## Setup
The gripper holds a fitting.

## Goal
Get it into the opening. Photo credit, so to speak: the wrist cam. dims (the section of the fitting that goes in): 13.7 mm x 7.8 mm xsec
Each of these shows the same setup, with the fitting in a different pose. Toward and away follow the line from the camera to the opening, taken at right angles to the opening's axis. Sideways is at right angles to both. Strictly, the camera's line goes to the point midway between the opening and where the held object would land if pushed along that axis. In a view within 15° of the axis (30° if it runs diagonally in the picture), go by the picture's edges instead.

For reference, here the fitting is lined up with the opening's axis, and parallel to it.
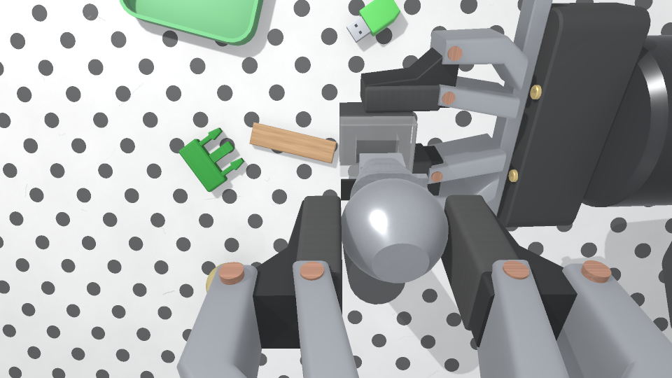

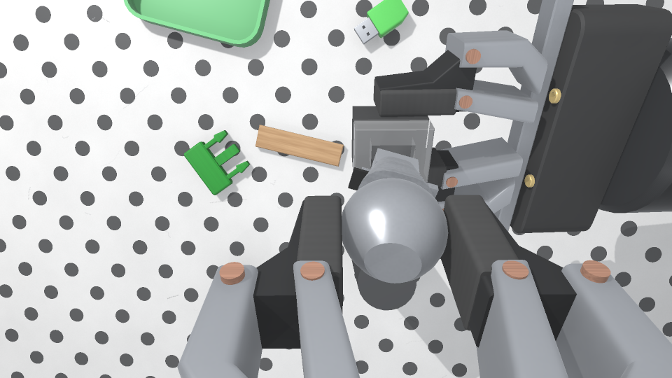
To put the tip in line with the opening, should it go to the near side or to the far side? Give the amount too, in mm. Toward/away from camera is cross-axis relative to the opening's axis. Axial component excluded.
0.3 mm to the far side
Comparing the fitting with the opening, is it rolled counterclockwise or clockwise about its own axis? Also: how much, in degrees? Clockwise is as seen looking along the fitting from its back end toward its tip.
14 deg clockwise

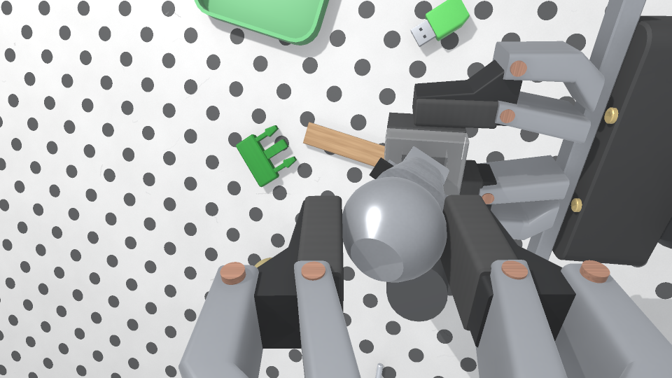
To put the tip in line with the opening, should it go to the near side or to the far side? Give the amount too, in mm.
1.9 mm to the far side
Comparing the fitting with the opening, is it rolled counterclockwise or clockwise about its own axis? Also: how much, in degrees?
26 deg clockwise

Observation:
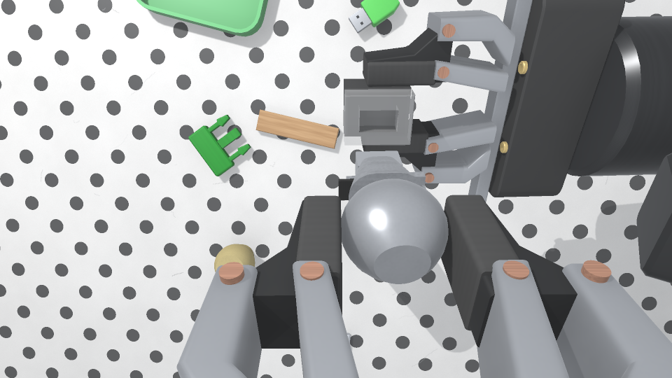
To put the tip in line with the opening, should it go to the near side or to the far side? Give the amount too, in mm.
2.5 mm to the near side
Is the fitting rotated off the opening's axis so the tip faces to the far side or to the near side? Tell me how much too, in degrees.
2 deg to the near side
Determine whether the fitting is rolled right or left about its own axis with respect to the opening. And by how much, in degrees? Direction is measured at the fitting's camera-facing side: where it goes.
0 deg

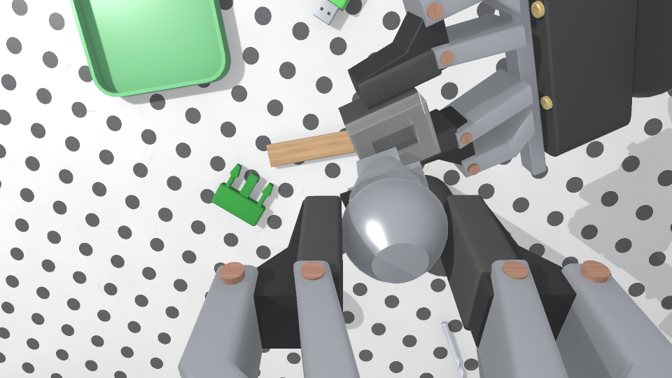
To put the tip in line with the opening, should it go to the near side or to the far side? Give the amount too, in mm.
2.8 mm to the near side
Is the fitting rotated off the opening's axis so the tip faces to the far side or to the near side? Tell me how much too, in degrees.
6 deg to the far side
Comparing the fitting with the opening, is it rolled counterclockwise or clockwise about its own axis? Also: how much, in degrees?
1 deg clockwise

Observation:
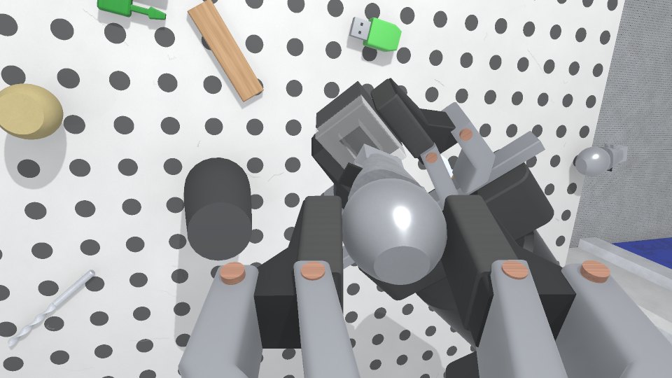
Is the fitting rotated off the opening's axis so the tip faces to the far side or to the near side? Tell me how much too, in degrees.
0 deg
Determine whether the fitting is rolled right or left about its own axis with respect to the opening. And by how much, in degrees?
26 deg left

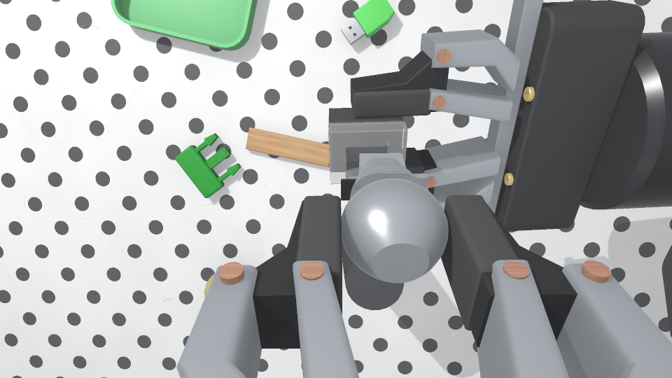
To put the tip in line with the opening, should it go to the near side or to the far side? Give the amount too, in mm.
0.0 mm
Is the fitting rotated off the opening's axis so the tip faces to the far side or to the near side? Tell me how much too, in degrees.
0 deg
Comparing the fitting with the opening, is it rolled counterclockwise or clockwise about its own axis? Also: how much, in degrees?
1 deg clockwise

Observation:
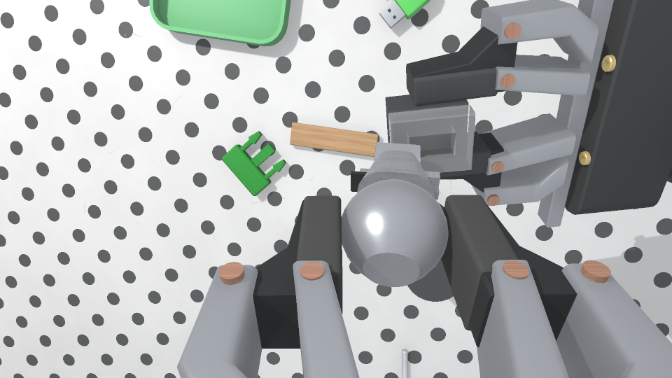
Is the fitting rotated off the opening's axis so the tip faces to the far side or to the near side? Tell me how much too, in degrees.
3 deg to the near side
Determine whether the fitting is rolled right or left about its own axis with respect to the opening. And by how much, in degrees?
7 deg right
